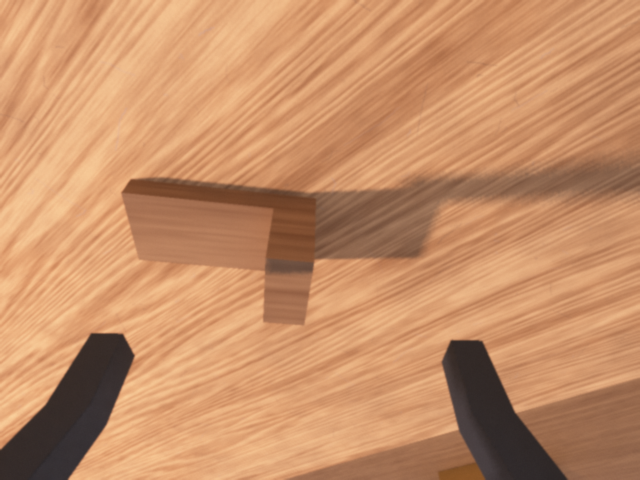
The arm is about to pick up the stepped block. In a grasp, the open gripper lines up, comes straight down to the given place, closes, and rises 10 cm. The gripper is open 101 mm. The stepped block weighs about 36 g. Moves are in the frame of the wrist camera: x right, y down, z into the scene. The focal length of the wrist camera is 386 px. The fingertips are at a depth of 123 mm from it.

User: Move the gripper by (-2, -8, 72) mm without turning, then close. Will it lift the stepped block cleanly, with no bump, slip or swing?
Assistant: No.
